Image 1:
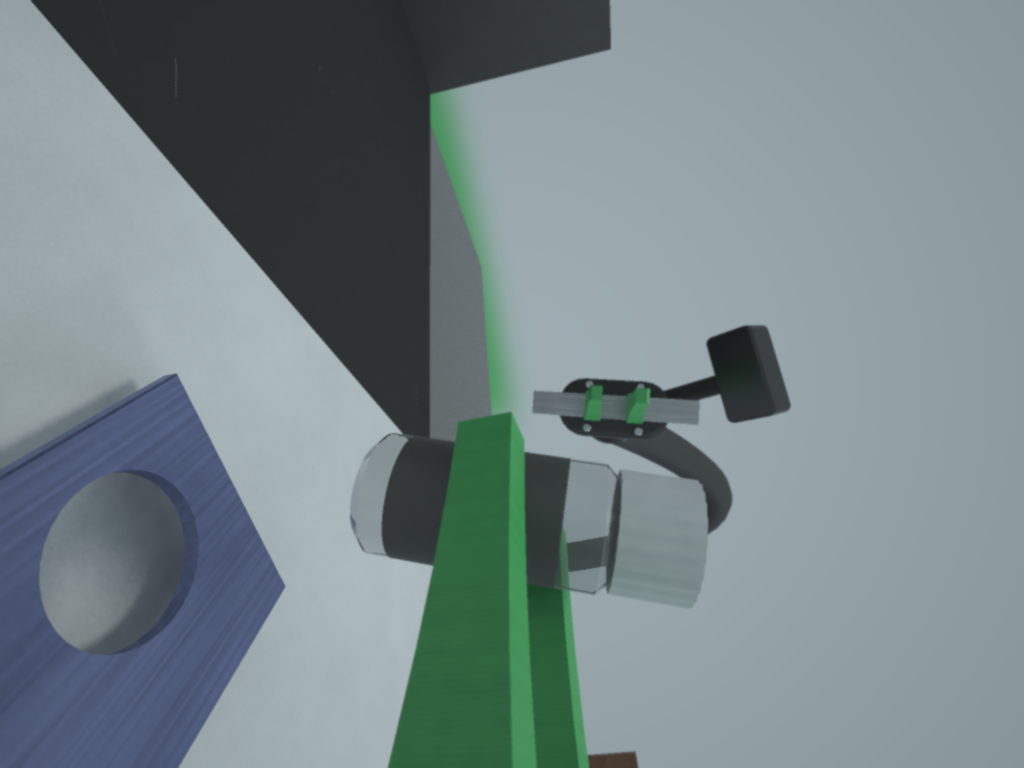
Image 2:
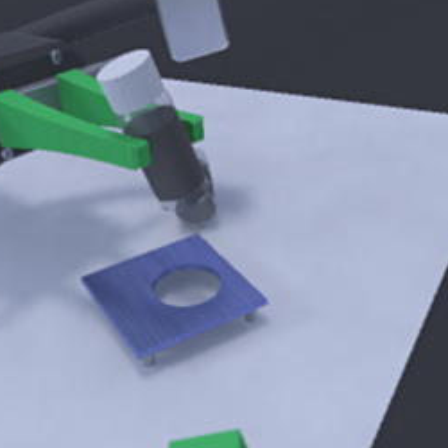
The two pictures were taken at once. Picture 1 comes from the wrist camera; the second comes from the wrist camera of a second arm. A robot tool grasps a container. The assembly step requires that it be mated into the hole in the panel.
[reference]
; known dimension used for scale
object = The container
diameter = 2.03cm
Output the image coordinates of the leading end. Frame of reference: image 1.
[372, 490]
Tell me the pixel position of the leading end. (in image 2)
[186, 198]
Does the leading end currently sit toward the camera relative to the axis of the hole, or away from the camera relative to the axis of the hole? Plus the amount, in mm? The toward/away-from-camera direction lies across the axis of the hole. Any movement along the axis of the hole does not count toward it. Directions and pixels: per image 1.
away, 3 mm
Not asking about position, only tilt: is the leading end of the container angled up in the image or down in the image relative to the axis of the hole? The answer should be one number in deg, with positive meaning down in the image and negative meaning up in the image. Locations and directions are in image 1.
-17
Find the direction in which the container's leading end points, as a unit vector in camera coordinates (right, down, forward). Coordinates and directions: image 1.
[-0.98, -0.12, 0.15]
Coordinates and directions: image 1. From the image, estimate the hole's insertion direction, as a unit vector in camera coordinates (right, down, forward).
[-0.98, 0.17, 0.12]
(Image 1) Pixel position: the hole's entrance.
[132, 556]
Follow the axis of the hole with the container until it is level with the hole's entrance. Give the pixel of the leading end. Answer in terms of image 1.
[149, 523]
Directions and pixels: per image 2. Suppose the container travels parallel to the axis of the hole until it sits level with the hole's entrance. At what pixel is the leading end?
[198, 288]
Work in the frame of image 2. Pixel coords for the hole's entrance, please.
[186, 284]
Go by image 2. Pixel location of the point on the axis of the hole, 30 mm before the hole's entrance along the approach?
[178, 223]
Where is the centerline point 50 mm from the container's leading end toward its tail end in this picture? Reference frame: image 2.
[126, 73]
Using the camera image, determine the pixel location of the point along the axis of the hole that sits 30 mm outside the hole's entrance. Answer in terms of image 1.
[292, 534]
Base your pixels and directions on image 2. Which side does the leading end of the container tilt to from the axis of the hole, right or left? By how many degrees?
right, 17 deg
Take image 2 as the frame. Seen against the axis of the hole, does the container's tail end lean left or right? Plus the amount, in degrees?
left, 17 deg
